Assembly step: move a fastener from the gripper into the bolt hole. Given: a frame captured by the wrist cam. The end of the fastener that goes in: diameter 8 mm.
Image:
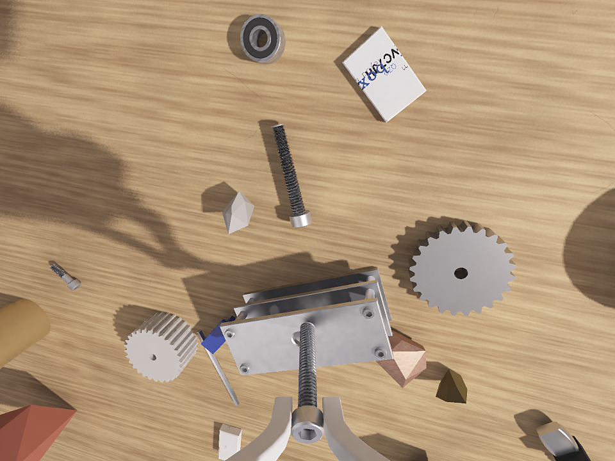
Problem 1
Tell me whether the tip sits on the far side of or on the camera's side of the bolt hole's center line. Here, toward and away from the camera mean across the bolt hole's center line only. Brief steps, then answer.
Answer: Tip at [307, 327], bolt hole at [300, 339]
Gap along the axis ≈ 2.7 mm
Pushed straight in, it lands at [308, 324]
Its miss has a component of 16.7 px towards the camera
Scale that way ≈ 1.51 px/mm
Offset = 16.7 / 1.51 = 11.1 mm
Answer: Camera's side

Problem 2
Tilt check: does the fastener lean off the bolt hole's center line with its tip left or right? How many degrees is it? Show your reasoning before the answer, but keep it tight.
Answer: Tip at [307, 327]
50 mm back along its center line: [307, 416]
If it were straight, that would be at [280, 405]
The difference has a component of 29.2 px right
At about 2.62 px/mm, that's 29.2 / 2.62 = 11.1 mm
Its tail end leans asin(11.1 / 50) = 13° that way, so its tip points left
Answer: Left, 13°

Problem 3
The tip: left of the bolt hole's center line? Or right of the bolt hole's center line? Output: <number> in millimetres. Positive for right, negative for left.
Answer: 1.5

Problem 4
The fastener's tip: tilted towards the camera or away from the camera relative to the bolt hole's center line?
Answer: Towards

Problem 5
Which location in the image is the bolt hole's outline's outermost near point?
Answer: [302, 332]

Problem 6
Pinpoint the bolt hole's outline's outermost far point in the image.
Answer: [298, 345]

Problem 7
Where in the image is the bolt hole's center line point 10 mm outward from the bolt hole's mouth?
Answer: [296, 351]

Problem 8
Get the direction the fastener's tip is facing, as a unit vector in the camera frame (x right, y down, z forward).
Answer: [0.00, -0.42, 0.91]
